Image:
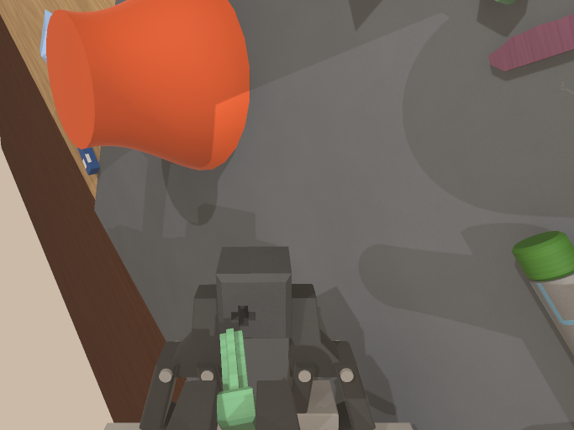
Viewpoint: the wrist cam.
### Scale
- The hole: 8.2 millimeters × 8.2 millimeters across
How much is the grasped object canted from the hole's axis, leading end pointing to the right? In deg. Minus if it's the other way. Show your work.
Leading end at [231, 333]
20 mm back along its center line: [237, 402]
If it were straight, that would be at [224, 385]
The difference has a component of 14.4 px to the right
At about 3.65 px/mm, that's 14.4 / 3.65 = 3.9 mm
Its rear end leans asin(3.9 / 20) = 11° that way, so its leading end points to the left
So: -11

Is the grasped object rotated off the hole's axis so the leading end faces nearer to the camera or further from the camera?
nearer

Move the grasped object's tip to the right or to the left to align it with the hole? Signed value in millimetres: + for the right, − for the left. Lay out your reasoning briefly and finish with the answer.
Leading end at [231, 333], hole at [243, 316]
Gap along the axis ≈ 5.4 mm
Pushed straight in, it lands at [232, 321]
Its miss has a component of 9.9 px to the left
Scale that way ≈ 3.0 px/mm
Offset = 9.9 / 3.0 = 3.3 mm
So: 3.3

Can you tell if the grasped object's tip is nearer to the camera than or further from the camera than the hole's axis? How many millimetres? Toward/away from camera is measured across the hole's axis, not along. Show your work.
Leading end at [231, 333], hole at [243, 316]
Gap along the axis ≈ 5.4 mm
Pushed straight in, it lands at [232, 321]
Its miss has a component of 6.6 px further from the camera
Scale that way ≈ 2.52 px/mm
Offset = 6.6 / 2.52 = 2.6 mm
So: further, 2.6 mm

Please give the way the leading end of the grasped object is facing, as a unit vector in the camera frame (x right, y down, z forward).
[-0.14, -0.67, 0.73]

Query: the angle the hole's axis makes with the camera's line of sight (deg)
38 degrees
